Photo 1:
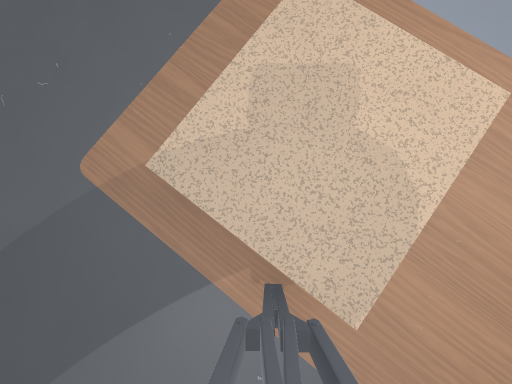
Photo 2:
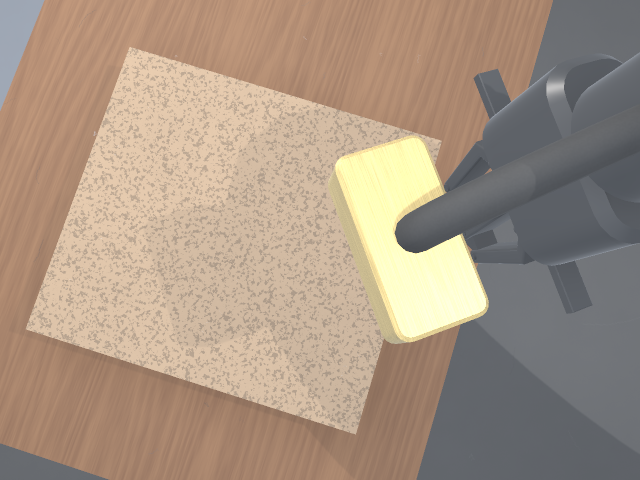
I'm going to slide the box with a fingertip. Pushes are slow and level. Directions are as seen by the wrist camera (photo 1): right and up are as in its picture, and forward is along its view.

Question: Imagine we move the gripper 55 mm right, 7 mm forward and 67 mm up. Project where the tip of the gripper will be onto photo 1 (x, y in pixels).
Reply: (336, 209)

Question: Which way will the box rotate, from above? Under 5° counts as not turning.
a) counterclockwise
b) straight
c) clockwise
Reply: a

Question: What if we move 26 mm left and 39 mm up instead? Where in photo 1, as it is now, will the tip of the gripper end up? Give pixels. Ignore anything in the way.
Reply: (241, 244)

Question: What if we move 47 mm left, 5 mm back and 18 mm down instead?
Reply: (213, 318)

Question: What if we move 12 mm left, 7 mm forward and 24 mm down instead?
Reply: (258, 315)
